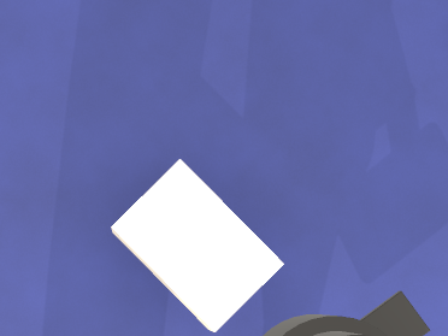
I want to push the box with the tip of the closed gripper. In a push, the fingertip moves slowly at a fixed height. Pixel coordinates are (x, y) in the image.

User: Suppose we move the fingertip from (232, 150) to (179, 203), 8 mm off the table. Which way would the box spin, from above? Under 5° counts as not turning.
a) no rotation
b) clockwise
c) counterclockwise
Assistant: c
